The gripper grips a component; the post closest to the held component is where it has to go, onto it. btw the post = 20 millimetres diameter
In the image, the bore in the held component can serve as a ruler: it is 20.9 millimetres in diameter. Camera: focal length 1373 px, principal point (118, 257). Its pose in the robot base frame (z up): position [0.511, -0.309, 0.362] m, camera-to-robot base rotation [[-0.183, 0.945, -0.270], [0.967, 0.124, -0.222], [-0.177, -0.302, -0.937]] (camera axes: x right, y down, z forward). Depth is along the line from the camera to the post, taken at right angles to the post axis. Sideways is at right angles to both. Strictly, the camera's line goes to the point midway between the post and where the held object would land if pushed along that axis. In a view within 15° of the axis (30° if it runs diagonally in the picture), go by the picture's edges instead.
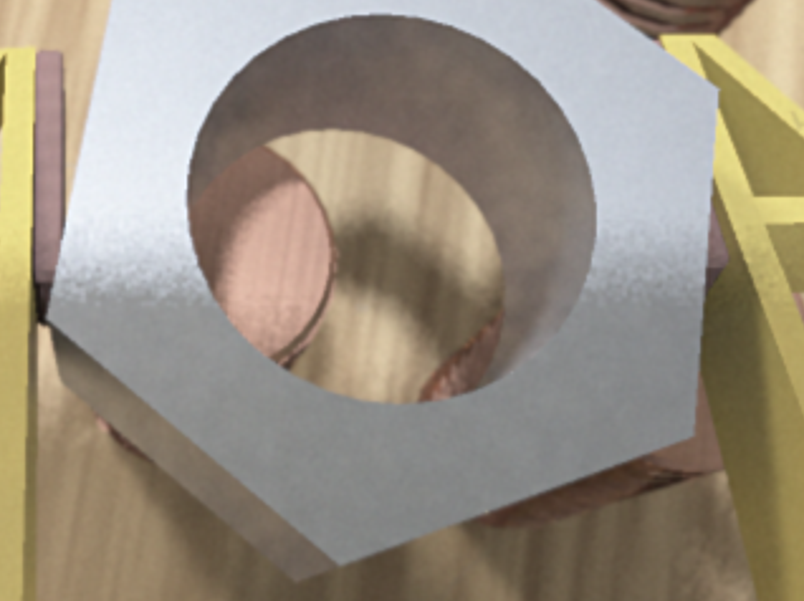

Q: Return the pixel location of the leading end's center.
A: (338, 285)
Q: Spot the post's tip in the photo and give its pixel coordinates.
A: (205, 250)
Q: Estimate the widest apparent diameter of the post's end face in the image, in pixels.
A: 248
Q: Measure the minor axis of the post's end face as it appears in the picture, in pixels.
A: 236
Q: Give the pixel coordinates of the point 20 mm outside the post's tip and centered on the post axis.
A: (226, 156)
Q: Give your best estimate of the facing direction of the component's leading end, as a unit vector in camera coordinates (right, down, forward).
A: [0.00, 0.27, 0.96]
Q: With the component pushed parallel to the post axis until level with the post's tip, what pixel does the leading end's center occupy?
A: (311, 330)
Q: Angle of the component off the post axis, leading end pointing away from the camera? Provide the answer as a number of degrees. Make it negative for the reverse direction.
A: 0
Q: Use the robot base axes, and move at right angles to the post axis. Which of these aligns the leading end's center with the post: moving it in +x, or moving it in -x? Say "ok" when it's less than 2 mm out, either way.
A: -x
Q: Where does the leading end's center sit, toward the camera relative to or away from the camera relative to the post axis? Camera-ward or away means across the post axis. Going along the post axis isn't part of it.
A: Toward
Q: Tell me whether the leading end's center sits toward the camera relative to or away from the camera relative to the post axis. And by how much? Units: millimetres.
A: 3 mm toward
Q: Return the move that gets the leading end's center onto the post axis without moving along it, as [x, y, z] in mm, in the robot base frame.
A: [-4.5, -8.3, 1.5]
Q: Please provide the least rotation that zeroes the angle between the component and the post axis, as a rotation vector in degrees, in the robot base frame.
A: [0, 0, 0]
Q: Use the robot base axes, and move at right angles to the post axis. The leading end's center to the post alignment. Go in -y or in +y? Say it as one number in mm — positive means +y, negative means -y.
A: -8
